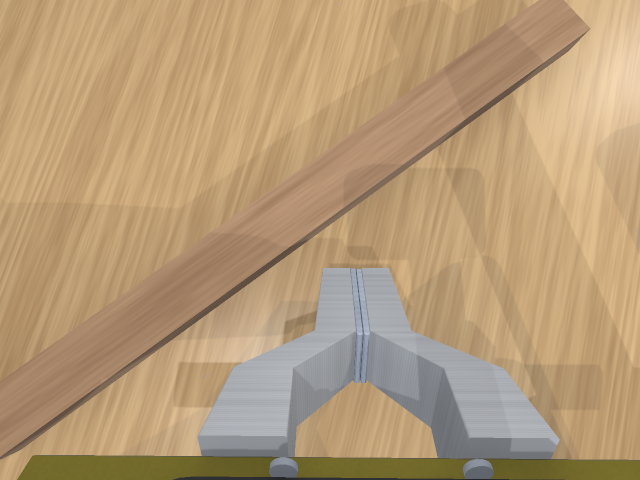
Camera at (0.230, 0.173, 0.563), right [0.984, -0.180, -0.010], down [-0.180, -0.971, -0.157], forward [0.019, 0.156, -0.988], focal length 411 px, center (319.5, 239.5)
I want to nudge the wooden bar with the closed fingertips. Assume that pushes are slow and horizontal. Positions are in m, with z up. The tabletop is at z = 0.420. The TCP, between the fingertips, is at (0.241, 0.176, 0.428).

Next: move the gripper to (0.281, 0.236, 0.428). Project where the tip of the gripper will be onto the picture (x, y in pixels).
(433, 100)

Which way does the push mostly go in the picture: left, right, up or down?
up

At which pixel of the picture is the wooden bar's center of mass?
(297, 211)

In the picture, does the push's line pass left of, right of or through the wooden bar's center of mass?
Right of it

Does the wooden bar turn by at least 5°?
Yes

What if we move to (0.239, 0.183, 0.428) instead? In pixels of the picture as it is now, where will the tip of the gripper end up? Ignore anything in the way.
(346, 270)
